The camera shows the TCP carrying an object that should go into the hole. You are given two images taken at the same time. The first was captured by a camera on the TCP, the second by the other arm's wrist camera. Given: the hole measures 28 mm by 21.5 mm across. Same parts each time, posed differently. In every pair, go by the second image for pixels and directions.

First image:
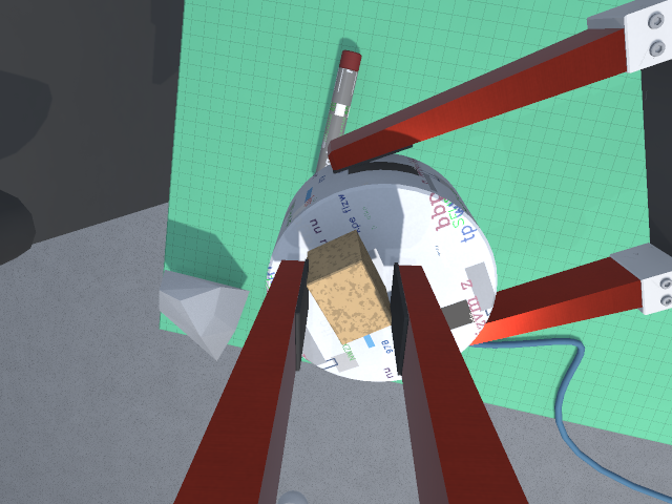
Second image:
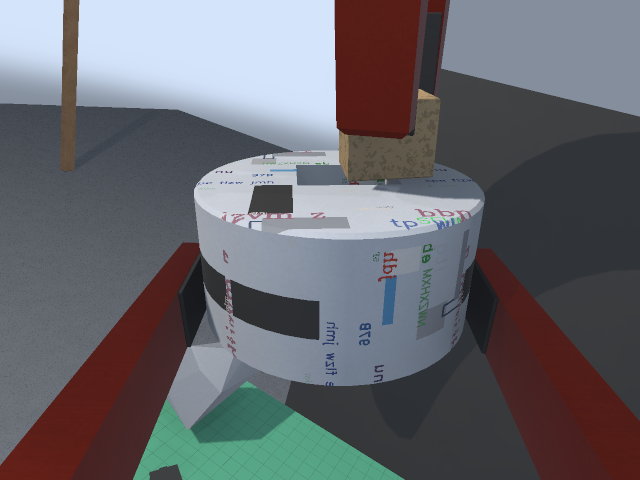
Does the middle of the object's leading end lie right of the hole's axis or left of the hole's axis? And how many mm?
Right, 10.8 mm

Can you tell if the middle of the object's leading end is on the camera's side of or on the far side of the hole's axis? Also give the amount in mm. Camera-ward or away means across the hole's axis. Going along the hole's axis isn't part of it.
Far side, 2.2 mm

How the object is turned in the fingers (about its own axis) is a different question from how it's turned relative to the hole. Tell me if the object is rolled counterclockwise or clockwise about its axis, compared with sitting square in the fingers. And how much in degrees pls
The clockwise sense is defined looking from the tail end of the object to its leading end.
Counterclockwise, 28°

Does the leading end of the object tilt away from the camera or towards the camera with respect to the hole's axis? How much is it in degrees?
Away, 3°

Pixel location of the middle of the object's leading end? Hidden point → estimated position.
(383, 170)

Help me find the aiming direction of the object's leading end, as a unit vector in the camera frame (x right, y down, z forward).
[0.02, 0.89, 0.46]

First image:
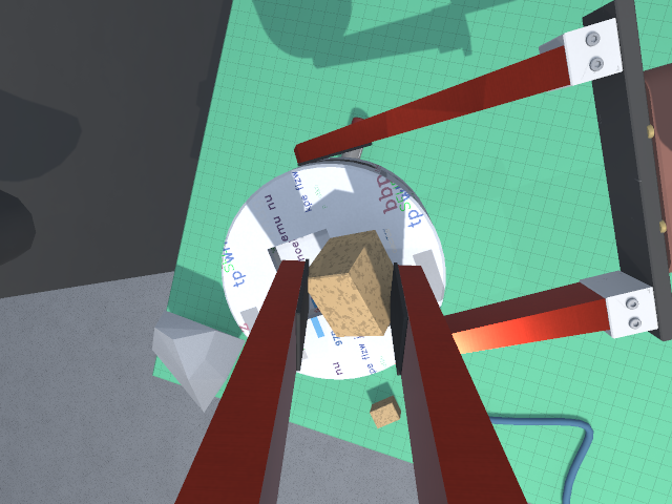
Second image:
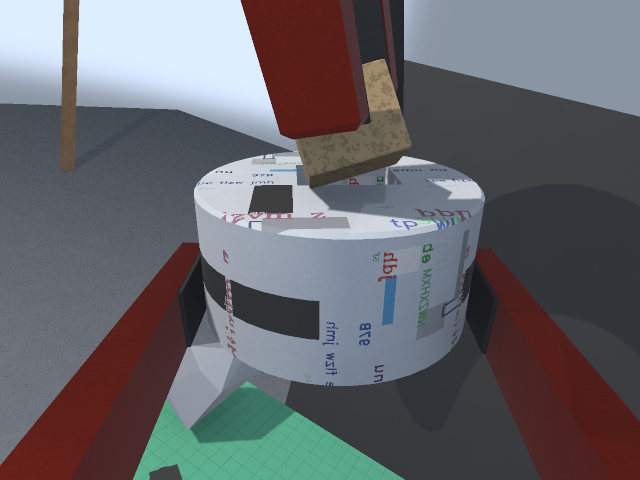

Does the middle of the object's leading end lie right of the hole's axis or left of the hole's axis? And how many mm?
Right, 3.0 mm

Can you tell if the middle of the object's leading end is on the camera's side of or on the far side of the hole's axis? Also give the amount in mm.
Camera's side, 20.4 mm

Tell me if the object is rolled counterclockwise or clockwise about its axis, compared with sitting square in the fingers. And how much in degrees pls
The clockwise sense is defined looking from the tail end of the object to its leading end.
Counterclockwise, 31°

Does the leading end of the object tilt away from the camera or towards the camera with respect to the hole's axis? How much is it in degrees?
Towards, 26°

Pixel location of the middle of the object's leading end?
(357, 169)

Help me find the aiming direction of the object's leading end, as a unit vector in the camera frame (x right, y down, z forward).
[0.29, 0.96, -0.05]

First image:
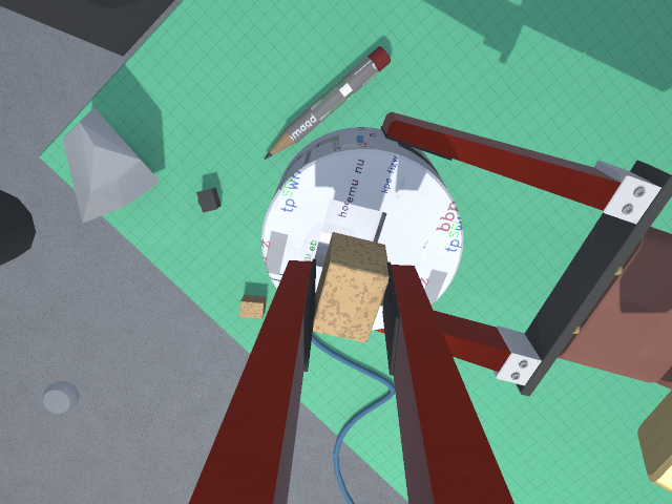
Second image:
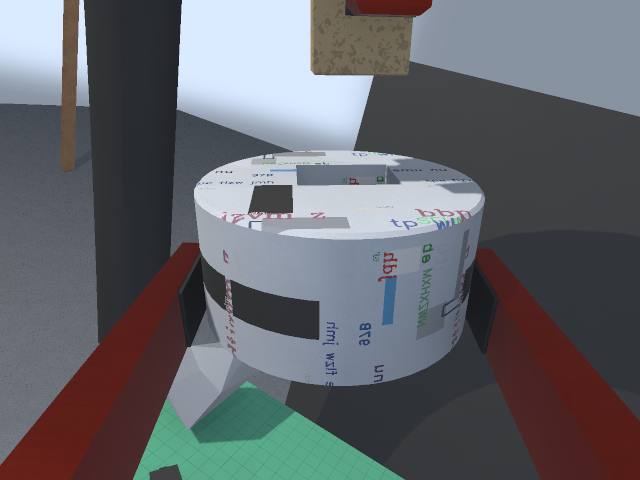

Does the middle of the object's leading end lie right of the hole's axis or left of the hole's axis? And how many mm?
Right, 2.0 mm

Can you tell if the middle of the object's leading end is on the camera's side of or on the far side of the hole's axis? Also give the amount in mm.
Far side, 0.6 mm

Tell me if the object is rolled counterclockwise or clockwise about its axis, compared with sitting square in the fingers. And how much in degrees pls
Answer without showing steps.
Clockwise, 12°

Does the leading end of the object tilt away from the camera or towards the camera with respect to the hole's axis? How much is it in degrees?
0°

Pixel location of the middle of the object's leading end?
(356, 73)

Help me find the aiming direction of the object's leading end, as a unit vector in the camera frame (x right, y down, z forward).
[-0.01, 0.92, 0.40]

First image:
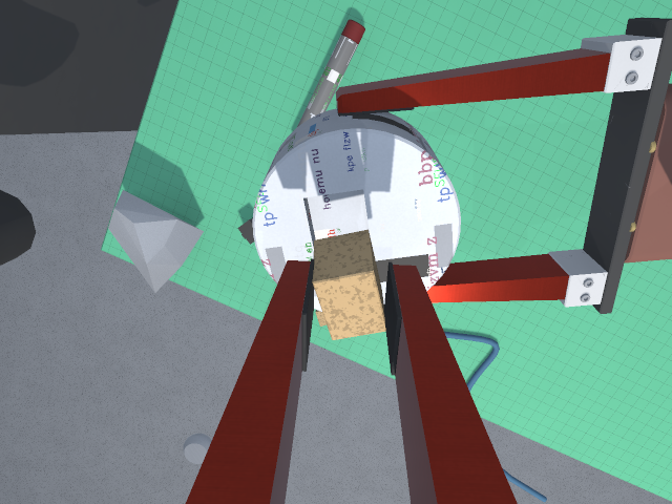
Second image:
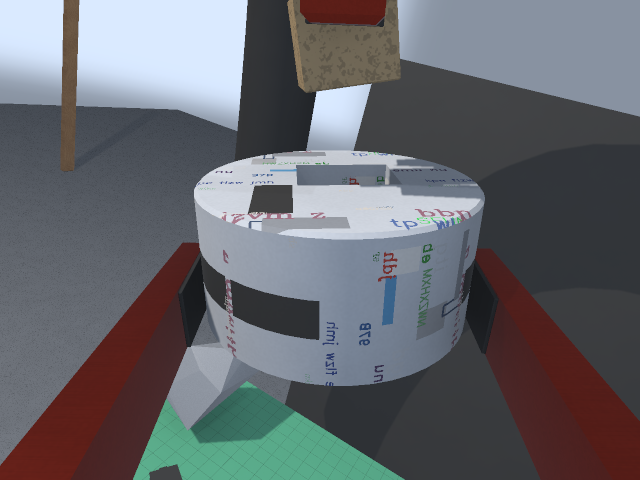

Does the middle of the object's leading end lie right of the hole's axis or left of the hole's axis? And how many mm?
Left, 0.5 mm

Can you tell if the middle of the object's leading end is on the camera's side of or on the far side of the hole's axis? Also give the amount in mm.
Camera's side, 3.5 mm

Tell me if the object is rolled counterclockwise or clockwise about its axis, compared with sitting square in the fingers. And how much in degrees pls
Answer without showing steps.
Counterclockwise, 15°

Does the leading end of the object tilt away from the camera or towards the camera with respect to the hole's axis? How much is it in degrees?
Away, 1°

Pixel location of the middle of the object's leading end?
(346, 83)

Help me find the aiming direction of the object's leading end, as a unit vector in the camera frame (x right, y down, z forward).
[0.12, 0.90, 0.42]

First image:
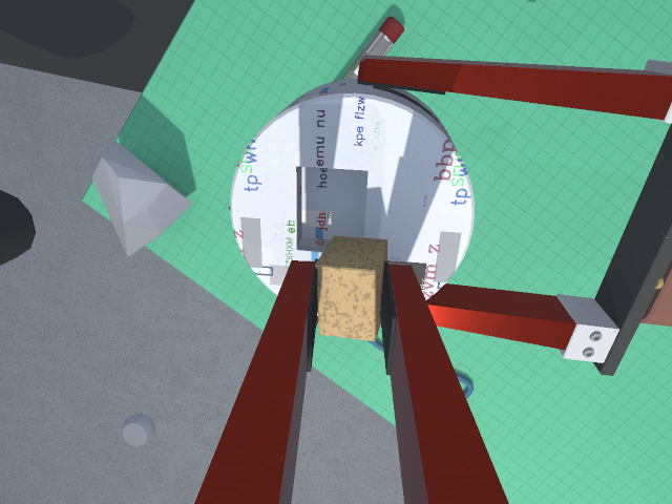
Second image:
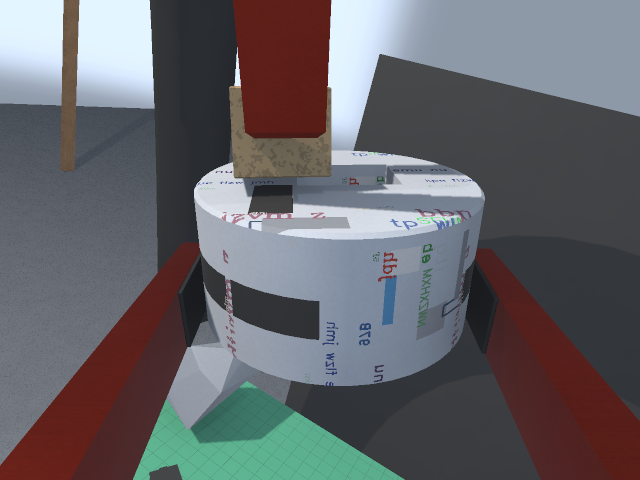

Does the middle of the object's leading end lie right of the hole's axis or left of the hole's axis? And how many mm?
Left, 17.4 mm

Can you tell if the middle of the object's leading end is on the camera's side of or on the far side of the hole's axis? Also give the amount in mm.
Camera's side, 11.6 mm

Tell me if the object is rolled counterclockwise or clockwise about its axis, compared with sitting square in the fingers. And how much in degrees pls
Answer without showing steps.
Counterclockwise, 4°

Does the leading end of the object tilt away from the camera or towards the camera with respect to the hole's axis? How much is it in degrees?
Towards, 9°

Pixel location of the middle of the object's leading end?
(281, 174)

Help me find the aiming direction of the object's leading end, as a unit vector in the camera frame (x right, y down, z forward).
[0.00, 0.97, 0.25]

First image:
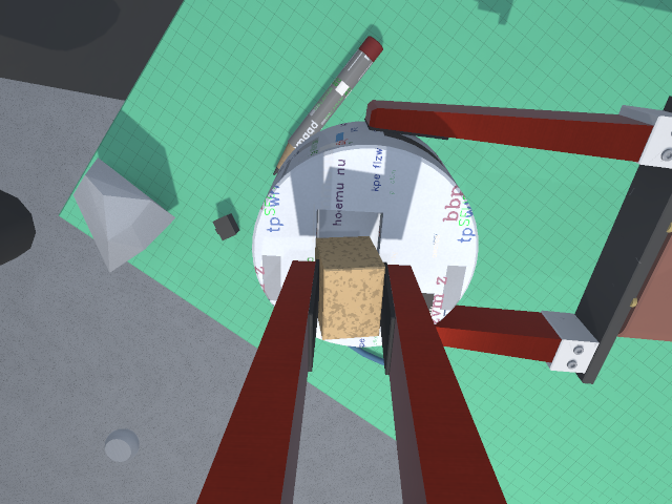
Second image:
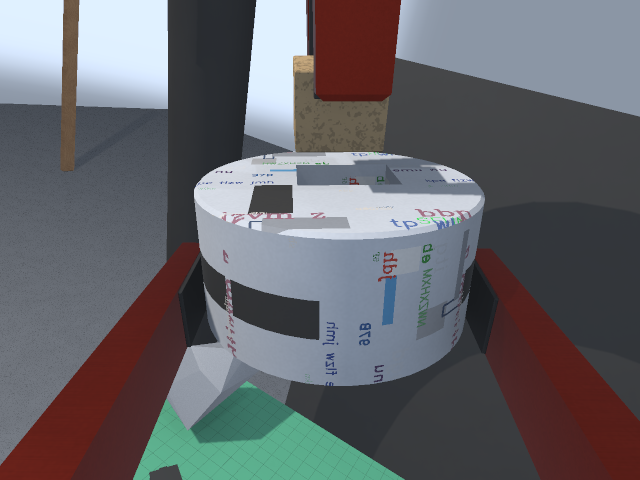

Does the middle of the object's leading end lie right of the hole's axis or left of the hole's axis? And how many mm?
Left, 2.9 mm

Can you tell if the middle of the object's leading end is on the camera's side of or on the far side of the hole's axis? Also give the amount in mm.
Far side, 1.6 mm

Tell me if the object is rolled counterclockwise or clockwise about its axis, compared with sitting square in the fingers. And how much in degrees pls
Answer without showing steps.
0°

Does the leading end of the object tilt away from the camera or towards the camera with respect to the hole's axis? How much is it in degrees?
Away, 10°

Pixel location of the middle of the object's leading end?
(336, 140)

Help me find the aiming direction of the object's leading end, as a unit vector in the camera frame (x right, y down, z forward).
[-0.03, 0.83, 0.56]
